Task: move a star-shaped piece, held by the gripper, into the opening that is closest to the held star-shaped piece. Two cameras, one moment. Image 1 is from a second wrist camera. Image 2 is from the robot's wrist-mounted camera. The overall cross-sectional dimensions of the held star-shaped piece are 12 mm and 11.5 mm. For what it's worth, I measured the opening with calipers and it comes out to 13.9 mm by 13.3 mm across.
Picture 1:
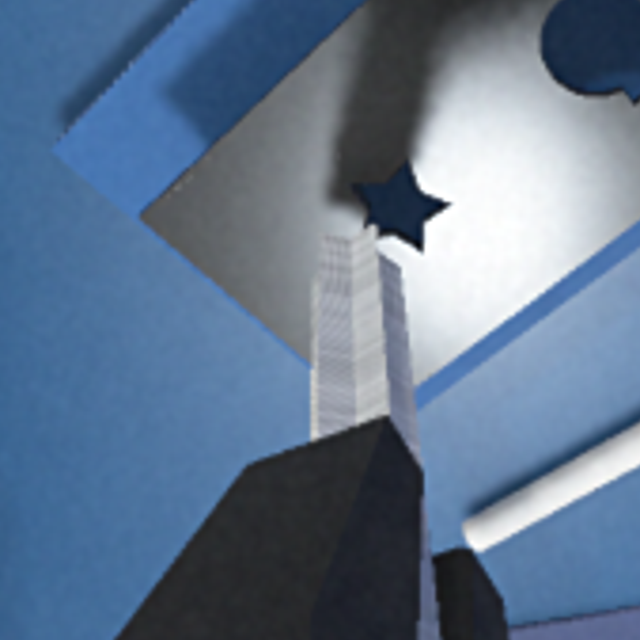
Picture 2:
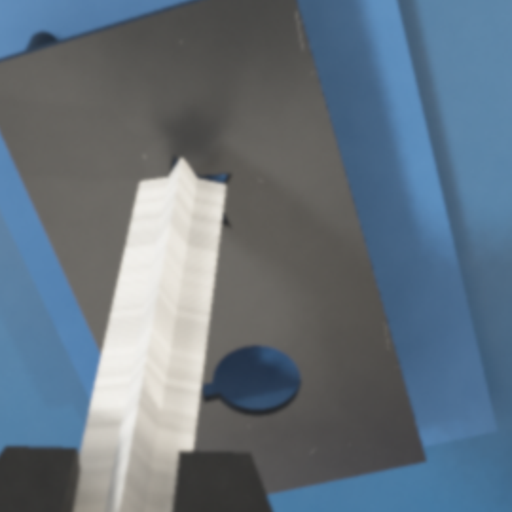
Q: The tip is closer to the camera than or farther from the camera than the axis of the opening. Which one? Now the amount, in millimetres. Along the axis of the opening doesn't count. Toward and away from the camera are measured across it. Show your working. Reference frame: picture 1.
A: Picture 1: tip at (354, 261), opening at (398, 209)
Picture 2: tip at (183, 195), opening at (189, 200)
Let g be the gap along the axis, d the offset away from picture 1's camera, and s the offset to the right in picture 1
s ≈ -4.5 mm
In picture 1 it looks 7.9 mm out along the axis: 0.48 g + 0.88 d + 0.02 s = 7.9
In picture 2 it looks -0.6 mm out along the axis: 0.47 g - 0.45 d + 0.76 s = -0.6
Solving: g = 9.7 mm, d = 3.8 mm
Final answer: Farther, 3.8 mm
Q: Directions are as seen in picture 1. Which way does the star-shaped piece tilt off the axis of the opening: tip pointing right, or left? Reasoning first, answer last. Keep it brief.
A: Tip at (354, 261)
30 mm back along its center line: (359, 391)
If it were straight, that would be at (323, 396)
The difference has a component of 34.7 px right
At about 8.83 px/mm, that's 34.7 / 8.83 = 3.9 mm
Its rear end leans asin(3.9 / 30) = 7° that way, so its tip points left
Final answer: Left
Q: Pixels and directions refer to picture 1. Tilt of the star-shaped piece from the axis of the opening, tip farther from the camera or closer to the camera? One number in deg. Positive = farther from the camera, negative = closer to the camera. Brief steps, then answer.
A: If it were straight, the star-shaped piece would be seen about 32° from end-on
It's seen about 29° from end-on
Its rear end leans 32 - 29 = 3° closer to the camera, so its tip points farther from the camera
Final answer: 3
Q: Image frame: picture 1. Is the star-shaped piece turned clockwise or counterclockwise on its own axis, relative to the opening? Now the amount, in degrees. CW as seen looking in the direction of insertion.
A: Clockwise, 18°
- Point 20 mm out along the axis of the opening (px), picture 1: (384, 285)
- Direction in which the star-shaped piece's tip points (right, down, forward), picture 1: [-0.09, -0.54, 0.84]
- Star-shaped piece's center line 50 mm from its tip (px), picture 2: (137, 462)
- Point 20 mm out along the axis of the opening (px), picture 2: (181, 268)
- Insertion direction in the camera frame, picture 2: [0.05, -0.56, 0.83]
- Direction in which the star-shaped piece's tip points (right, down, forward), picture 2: [0.09, -0.67, 0.74]
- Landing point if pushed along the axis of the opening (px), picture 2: (187, 165)
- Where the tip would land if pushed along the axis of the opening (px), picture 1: (362, 226)
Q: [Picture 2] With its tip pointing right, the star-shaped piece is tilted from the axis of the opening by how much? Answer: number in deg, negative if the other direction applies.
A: 1
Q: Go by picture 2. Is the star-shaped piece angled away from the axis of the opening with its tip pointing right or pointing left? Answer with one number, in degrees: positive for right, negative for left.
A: 1
